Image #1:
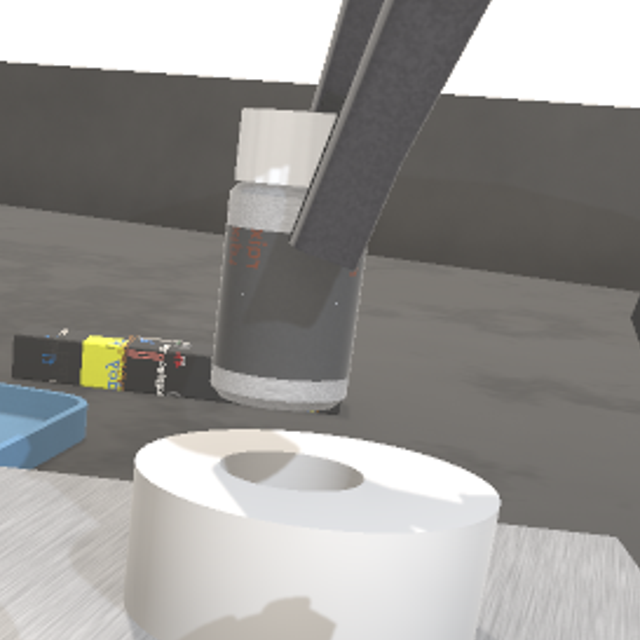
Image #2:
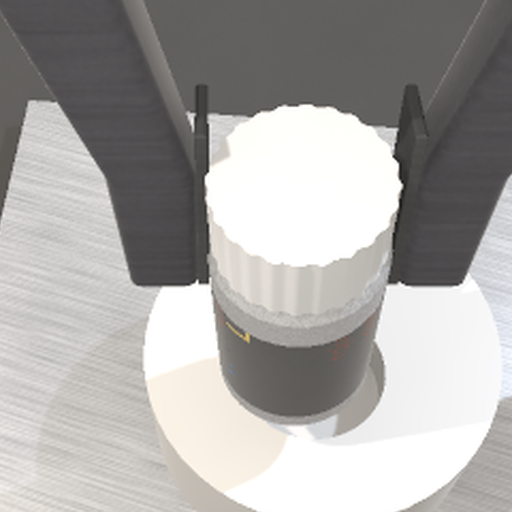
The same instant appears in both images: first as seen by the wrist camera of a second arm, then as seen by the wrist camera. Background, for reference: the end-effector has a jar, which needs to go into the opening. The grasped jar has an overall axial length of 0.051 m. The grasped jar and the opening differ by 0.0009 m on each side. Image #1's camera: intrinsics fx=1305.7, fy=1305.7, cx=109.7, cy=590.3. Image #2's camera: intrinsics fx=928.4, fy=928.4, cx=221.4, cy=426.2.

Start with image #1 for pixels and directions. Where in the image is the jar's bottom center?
(276, 399)
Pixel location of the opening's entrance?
(291, 470)
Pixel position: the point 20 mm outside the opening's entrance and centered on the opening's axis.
(305, 365)
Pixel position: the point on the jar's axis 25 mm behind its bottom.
(292, 263)
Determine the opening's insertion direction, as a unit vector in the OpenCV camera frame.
[-0.08, 0.93, 0.36]
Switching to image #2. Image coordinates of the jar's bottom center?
(293, 362)
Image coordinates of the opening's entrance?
(312, 371)
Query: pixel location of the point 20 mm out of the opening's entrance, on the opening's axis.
(321, 320)
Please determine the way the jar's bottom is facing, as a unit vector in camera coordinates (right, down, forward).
[0.05, 0.37, 0.93]
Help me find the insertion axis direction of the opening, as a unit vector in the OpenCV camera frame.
[0.02, 0.37, 0.93]
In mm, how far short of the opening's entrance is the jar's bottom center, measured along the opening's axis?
12.4 mm
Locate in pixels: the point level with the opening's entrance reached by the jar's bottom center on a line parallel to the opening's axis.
(290, 391)
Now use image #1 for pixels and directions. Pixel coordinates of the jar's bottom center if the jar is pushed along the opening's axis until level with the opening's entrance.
(268, 462)
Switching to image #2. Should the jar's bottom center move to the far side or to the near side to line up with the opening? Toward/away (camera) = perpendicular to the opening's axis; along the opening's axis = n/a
Far side
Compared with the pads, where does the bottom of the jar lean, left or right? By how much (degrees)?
2.8° right
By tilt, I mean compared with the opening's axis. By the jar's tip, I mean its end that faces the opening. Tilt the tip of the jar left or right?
Left
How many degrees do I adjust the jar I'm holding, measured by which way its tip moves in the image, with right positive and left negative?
-1.7°
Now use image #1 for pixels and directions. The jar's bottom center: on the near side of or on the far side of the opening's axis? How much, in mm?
3.8 mm to the far side
